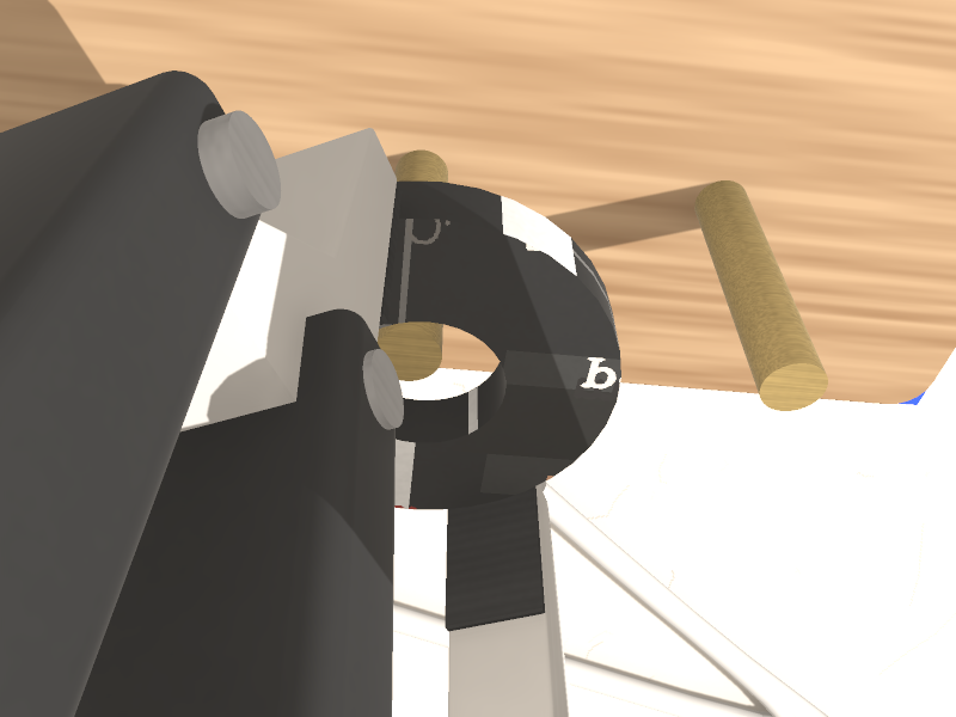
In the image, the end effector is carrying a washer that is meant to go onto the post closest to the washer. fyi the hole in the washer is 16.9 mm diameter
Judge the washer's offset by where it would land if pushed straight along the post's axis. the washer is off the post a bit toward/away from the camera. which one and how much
toward, 3.3 mm
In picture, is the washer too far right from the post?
Yes
